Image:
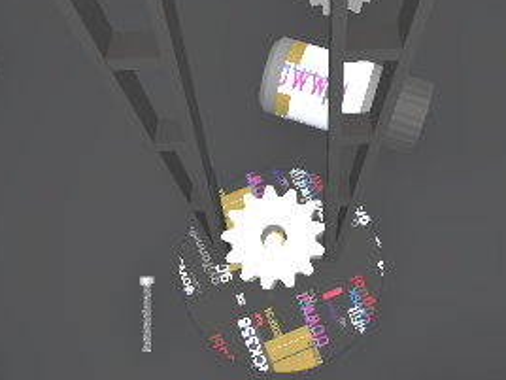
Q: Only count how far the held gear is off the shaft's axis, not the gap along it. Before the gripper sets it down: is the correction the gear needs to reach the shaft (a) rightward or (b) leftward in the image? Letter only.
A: b
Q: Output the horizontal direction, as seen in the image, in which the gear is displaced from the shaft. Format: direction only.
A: right
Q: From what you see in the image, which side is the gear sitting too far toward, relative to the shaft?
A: The right
